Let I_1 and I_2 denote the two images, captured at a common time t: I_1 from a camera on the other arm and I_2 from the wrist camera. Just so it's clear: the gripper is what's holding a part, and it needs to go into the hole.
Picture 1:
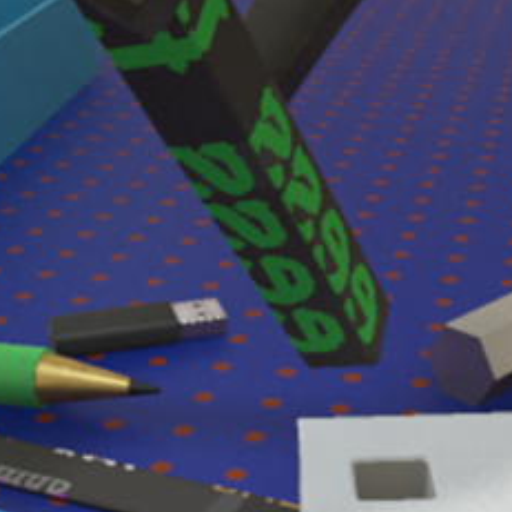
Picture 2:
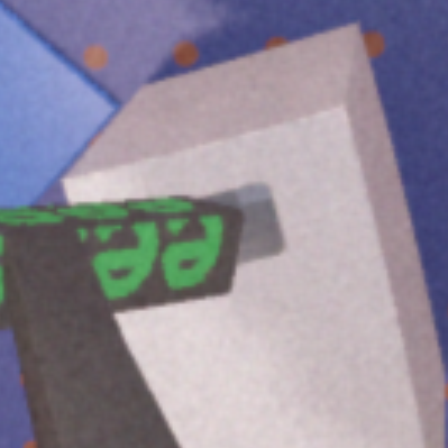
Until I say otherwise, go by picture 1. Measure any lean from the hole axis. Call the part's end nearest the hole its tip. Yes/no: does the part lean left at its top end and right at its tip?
yes

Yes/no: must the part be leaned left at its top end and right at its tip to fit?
no

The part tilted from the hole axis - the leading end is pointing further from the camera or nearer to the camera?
further

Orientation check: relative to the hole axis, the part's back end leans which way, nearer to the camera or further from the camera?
nearer

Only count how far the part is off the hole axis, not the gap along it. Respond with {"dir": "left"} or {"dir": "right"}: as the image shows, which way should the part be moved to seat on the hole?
{"dir": "right"}

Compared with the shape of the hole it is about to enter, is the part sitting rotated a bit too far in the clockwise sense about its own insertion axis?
Yes

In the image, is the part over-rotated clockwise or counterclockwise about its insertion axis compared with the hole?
clockwise
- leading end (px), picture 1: [347, 333]
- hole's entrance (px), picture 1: [393, 477]
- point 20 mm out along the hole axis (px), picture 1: [396, 336]
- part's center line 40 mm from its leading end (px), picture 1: [219, 111]
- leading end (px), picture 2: [205, 244]
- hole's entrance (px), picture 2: [239, 227]
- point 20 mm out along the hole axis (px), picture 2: [214, 291]
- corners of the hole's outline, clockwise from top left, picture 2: [191, 201], [267, 182], [287, 254], [212, 271]
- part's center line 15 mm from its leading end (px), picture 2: [109, 255]
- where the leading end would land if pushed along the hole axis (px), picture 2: [231, 184]
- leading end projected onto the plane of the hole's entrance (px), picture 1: [347, 477]

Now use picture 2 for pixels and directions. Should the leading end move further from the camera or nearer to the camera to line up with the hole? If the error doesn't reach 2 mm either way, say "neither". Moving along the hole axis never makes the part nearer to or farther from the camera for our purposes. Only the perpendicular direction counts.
further

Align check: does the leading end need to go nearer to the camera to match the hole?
no
